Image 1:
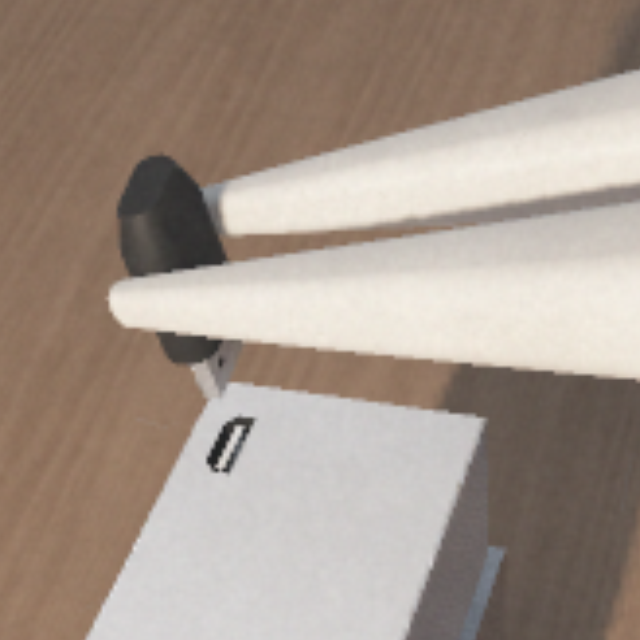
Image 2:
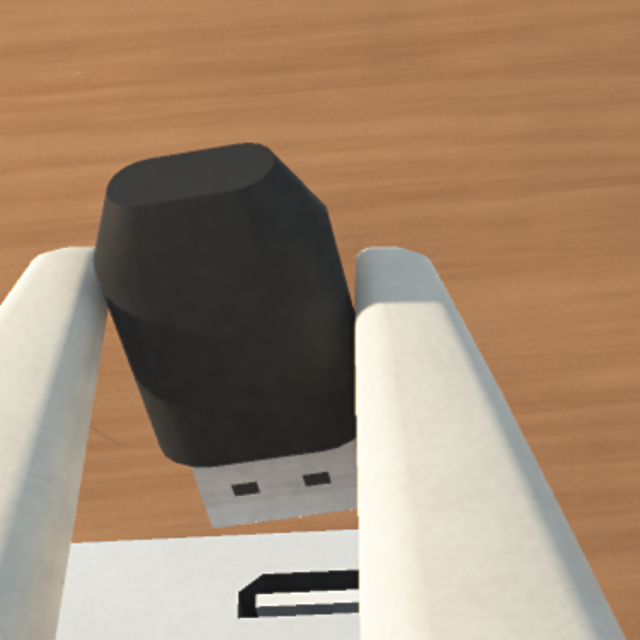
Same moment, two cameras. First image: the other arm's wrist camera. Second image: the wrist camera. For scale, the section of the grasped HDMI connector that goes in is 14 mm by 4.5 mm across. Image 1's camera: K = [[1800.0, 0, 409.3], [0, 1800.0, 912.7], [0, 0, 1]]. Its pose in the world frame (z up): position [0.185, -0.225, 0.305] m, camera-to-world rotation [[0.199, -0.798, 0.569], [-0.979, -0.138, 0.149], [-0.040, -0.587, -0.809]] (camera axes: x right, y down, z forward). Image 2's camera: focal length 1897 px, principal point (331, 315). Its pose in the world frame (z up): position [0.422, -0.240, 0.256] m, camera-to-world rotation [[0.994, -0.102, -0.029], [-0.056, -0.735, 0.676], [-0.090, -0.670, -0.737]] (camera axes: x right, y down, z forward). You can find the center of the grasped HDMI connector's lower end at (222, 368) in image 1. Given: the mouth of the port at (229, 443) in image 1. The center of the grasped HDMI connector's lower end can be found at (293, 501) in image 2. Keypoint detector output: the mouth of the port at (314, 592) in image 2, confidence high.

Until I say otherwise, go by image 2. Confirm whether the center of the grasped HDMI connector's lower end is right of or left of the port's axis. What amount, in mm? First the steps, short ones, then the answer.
Bottom at (293, 501), port at (314, 592)
Gap along the axis ≈ 15.6 mm
Pushed straight in, it lands at (311, 601)
Its miss has a component of 4.7 px left
Scale that way ≈ 10.79 px/mm
Offset = 4.7 / 10.79 = 0.4 mm
Final answer: 0.4 mm left

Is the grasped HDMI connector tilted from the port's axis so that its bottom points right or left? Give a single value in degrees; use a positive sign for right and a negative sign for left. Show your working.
Bottom at (293, 501)
30 mm back along its center line: (206, 225)
If it were straight, that would be at (251, 262)
The difference has a component of 39.6 px left
At about 13.19 px/mm, that's 39.6 / 13.19 = 3.0 mm
Its tail end leans asin(3.0 / 30) = 6° that way, so its bottom points right
Final answer: +6

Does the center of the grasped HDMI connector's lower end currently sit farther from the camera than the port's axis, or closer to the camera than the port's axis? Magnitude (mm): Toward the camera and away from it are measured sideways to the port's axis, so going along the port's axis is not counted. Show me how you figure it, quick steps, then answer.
Image 2: bottom at (293, 501), port at (314, 592)
Image 1: bottom at (222, 368), port at (229, 443)
Let g be the gap along the axis, d the offset away from image 2's camera, and s the offset to the right in image 2
s ≈ -0.4 mm
In image 2 it looks 8.1 mm out along the axis: 0.56 g + 0.83 d = 8.1
In image 1 it looks 11.7 mm out along the axis: 0.78 g + 0.16 d + 0.61 s = 11.7
Solving: g = 15.4 mm, d = -0.7 mm
Final answer: 0.7 mm closer

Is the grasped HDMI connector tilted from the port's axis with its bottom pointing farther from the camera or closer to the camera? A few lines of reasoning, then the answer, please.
If it were straight, the grasped HDMI connector would be seen about 37° from end-on
It's seen about 48° from end-on
Its tail end leans 48 - 37 = 11° farther from the camera, so its bottom points closer to the camera
Final answer: Closer
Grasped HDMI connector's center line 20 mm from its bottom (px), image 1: (180, 267)
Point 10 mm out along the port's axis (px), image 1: (221, 394)
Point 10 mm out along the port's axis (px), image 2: (303, 530)
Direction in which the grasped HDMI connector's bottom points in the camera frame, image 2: [0.21, 0.77, 0.60]
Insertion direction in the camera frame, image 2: [0.09, 0.67, 0.74]
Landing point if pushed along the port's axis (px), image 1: (234, 445)
